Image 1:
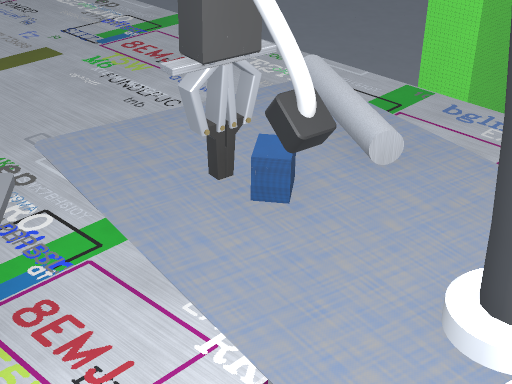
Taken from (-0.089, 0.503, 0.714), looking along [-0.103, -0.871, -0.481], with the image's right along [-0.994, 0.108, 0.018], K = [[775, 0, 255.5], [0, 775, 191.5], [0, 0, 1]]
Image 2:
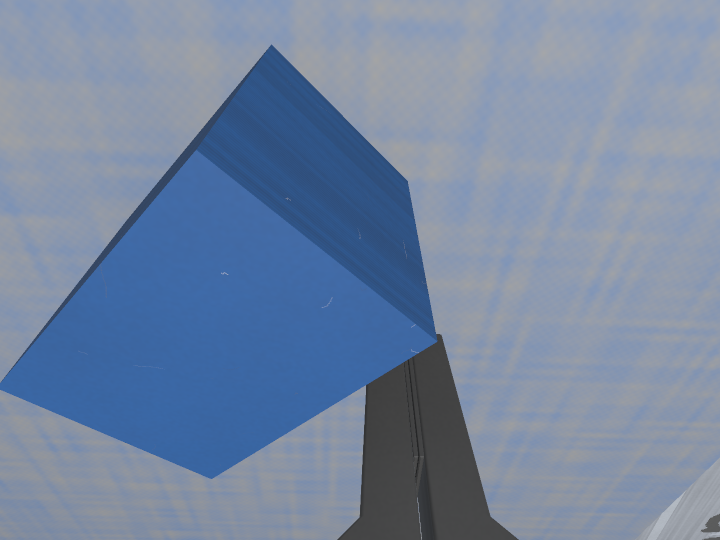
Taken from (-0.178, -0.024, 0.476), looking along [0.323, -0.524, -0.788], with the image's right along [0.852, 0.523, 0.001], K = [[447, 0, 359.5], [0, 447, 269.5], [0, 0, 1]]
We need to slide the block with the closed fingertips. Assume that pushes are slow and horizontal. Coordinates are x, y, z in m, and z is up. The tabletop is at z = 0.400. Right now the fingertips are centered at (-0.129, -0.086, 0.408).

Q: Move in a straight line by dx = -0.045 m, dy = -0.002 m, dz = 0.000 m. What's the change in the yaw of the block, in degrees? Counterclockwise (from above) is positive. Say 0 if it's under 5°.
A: -45

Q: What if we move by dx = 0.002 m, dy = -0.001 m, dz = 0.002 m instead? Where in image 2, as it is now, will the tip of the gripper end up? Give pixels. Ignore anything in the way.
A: (406, 368)
